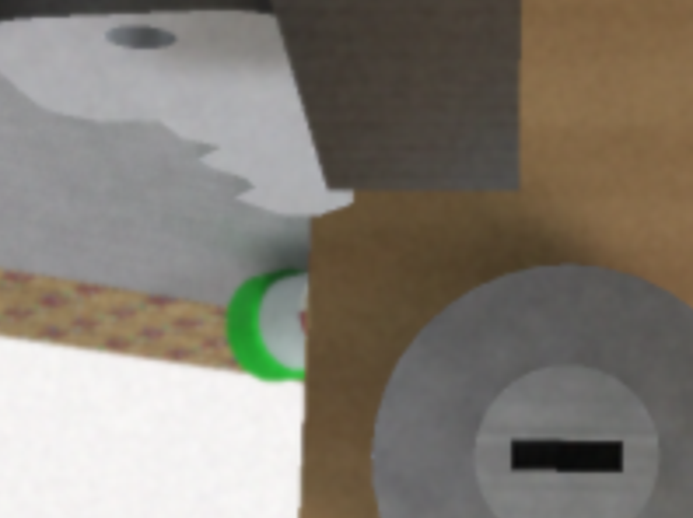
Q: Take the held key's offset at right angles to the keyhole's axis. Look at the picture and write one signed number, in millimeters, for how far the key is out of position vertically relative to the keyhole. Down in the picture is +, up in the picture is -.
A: -16.4 mm
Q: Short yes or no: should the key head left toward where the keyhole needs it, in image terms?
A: No
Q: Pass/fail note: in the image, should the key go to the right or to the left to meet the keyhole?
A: To the right
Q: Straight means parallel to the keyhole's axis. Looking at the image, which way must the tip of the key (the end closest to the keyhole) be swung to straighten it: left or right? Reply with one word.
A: left
